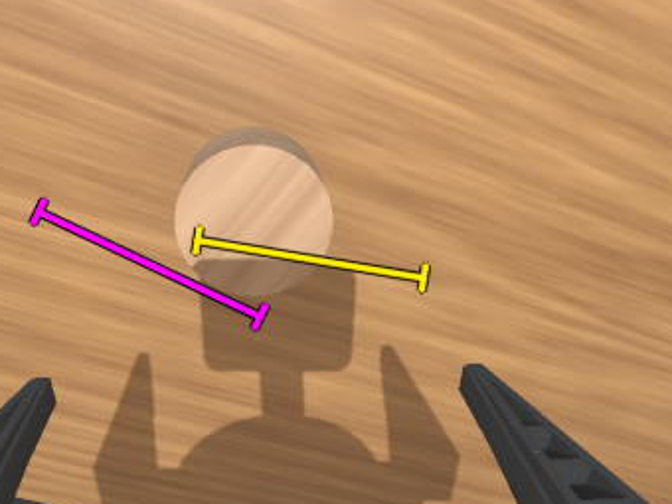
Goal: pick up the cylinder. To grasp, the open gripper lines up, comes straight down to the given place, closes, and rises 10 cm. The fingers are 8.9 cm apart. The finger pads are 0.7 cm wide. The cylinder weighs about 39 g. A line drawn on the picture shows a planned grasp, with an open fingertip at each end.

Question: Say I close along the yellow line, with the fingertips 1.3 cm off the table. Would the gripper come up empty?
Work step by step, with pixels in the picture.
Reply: Open fingertips: (197, 240) and (423, 278)
Way in: a finger hits the cylinder at (190, 266).
Answer: Yes.
